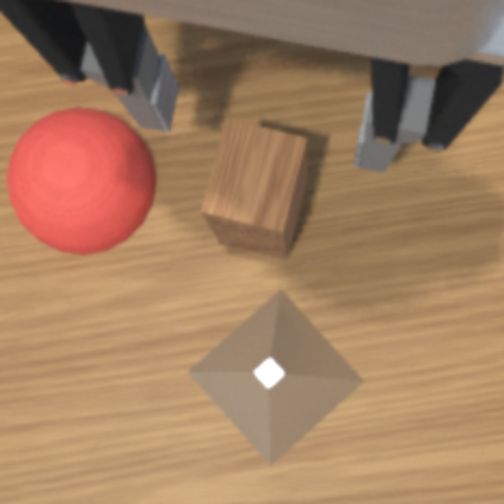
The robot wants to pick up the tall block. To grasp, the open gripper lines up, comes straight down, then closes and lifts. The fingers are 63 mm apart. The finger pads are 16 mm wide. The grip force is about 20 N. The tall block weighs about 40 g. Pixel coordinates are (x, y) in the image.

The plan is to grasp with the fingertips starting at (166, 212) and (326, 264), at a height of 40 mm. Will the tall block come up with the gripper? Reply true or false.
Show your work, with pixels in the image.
Way in: clear.
The fingers overlap it by 28 mm from their tips.
Width at the pads: 29 mm
Once gripped, the pads press on it head-on.
Weight: about 40 g
Center of mass: (259, 195), 16 mm horizontally from the middle of where it's gripped
The pads can hold that.
Answer: true
